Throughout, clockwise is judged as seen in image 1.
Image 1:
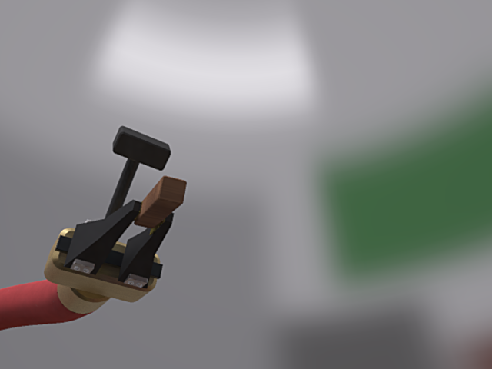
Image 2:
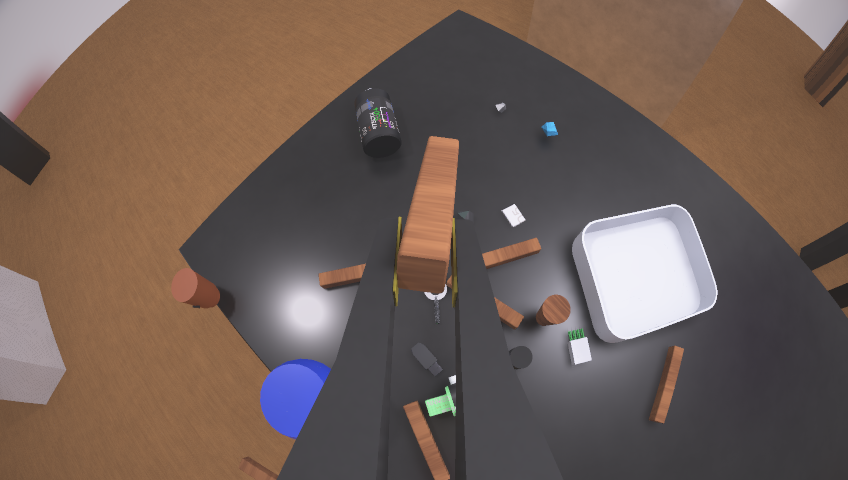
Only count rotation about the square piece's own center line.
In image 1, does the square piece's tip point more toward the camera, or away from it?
toward
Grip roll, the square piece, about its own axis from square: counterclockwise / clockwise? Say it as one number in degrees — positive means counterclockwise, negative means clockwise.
4
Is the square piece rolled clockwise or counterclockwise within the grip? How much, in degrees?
counterclockwise, 4°
